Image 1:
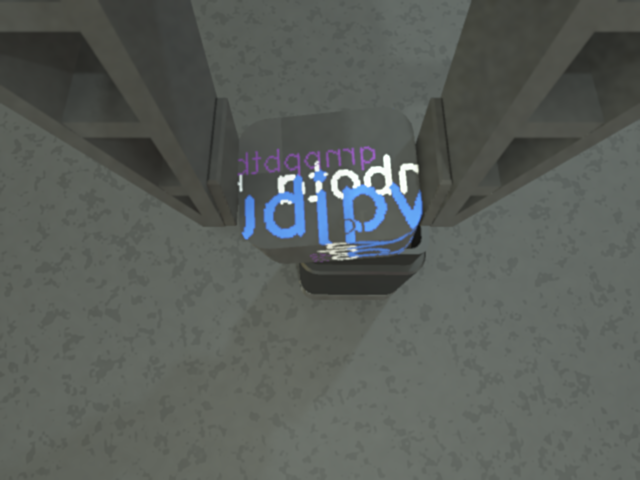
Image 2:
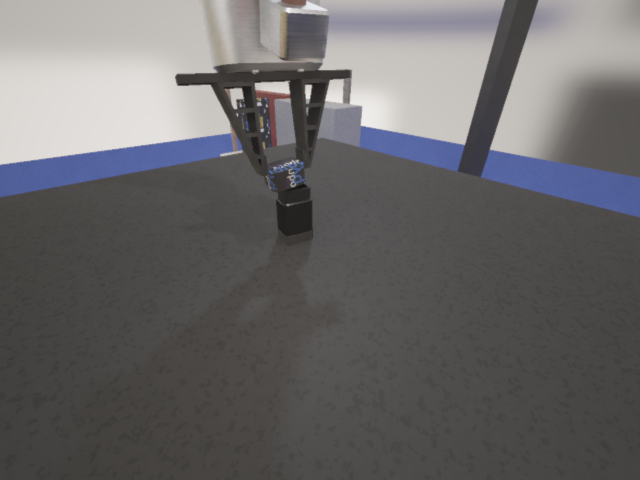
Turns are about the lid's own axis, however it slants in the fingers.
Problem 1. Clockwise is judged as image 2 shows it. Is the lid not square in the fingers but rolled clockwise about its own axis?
no
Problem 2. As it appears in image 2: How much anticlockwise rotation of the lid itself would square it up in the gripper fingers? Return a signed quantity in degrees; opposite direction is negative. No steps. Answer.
-3
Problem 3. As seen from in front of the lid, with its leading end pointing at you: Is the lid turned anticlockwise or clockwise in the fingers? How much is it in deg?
3 degrees clockwise
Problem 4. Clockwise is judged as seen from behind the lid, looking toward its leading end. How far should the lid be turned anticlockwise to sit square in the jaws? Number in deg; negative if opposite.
-3
